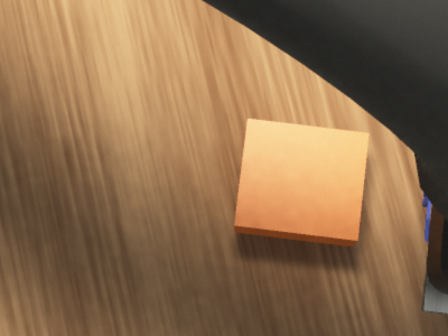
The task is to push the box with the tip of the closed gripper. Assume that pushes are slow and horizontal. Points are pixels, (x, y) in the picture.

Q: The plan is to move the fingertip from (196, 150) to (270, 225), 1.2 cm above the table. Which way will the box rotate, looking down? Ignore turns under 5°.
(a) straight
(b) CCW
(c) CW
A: b
